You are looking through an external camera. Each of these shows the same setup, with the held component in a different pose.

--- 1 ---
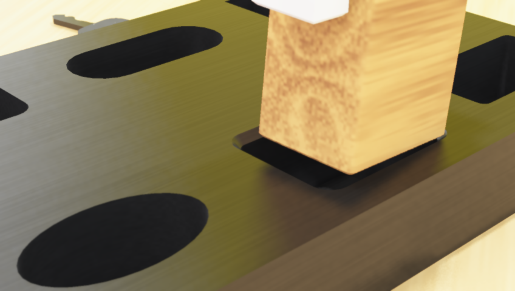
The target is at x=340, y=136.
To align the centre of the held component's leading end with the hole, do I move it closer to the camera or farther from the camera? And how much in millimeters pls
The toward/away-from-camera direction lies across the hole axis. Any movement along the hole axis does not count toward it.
3.8 mm farther

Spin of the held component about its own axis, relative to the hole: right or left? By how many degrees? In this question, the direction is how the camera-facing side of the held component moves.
3.8° right

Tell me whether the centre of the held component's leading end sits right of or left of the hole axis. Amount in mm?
2.9 mm right

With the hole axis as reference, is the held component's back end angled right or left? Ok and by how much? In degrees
4.3° right
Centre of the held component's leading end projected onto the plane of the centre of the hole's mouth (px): x=352, y=144
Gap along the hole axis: 2.4 mm

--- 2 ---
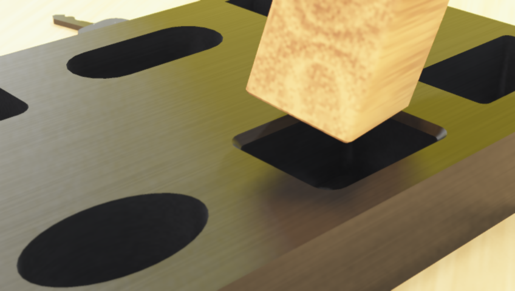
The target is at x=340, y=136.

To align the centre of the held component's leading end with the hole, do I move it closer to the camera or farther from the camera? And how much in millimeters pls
2.3 mm closer

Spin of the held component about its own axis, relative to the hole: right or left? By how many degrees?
16.3° right

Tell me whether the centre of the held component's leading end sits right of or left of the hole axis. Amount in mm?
2.8 mm left

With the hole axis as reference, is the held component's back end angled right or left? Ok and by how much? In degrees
15.8° right
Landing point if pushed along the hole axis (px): x=328, y=131
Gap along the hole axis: 8.2 mm

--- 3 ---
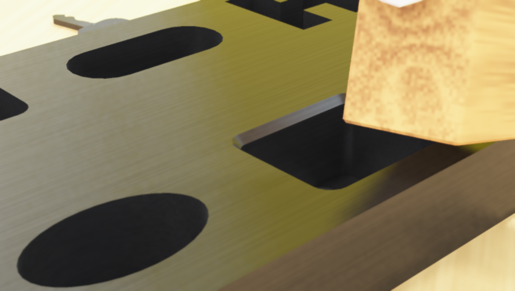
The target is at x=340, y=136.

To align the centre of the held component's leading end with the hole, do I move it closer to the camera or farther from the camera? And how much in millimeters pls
10.0 mm farther

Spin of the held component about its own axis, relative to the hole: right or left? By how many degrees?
9.1° right

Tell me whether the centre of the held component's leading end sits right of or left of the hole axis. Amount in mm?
21.0 mm right

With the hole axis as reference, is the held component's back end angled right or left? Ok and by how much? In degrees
4.3° right
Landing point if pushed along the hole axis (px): x=432, y=163
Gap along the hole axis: 8.1 mm

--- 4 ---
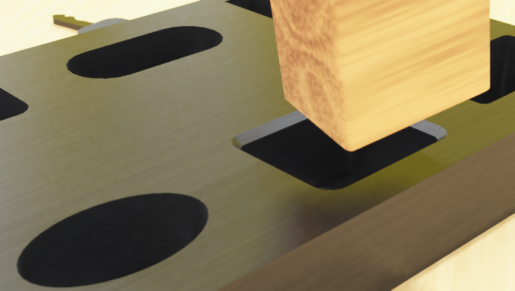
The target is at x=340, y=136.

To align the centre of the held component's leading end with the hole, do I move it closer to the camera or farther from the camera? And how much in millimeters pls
9.2 mm farther

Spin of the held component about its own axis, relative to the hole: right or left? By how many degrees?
14.9° left

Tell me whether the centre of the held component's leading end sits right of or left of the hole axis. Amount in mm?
9.4 mm right

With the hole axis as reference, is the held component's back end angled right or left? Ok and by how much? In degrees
7.0° left
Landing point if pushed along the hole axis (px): x=381, y=157
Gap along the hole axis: 15.2 mm

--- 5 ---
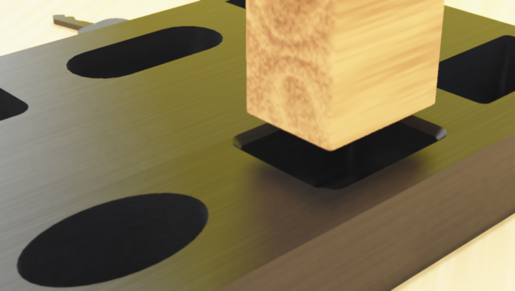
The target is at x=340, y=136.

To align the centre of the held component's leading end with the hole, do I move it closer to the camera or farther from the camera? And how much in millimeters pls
0.0 mm

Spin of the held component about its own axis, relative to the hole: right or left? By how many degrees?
0.0°

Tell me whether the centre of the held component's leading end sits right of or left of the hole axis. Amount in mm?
0.0 mm

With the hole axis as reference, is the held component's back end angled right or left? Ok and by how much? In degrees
0.0°
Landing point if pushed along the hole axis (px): x=340, y=136
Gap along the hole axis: 7.0 mm

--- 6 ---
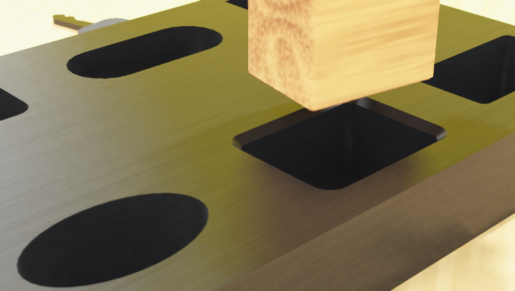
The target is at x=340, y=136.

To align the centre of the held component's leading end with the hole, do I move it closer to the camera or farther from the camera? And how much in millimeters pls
11.1 mm closer

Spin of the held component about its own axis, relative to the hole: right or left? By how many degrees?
10.2° left

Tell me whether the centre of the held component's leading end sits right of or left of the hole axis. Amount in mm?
0.7 mm left

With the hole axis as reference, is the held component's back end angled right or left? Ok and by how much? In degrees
0.0°
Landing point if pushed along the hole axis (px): x=338, y=115
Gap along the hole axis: 10.5 mm

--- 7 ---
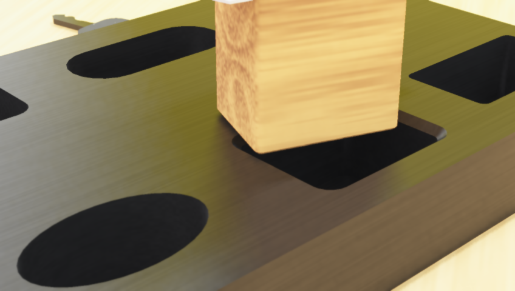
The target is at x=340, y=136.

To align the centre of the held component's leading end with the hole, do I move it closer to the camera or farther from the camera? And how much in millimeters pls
7.7 mm closer

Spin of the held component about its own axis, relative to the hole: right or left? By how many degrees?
20.4° left

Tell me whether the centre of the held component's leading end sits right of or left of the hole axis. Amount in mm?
8.4 mm left

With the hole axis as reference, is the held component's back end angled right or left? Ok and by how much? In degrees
0.0°
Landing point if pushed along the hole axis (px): x=305, y=120
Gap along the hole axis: 0.6 mm

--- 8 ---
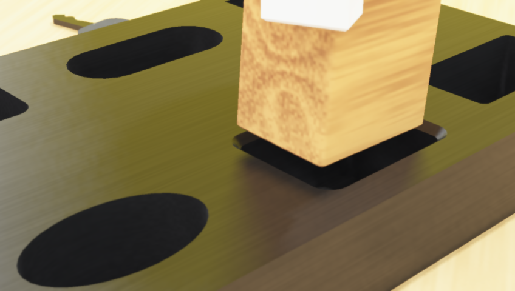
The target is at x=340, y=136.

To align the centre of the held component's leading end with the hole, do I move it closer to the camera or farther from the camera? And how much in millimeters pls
0.5 mm farther

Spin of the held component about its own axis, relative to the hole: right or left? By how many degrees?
1.5° right

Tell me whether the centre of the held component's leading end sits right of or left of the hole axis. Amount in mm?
2.3 mm left

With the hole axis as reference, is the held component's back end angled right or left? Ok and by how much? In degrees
3.4° right
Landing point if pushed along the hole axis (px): x=330, y=137
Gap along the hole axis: 2.9 mm
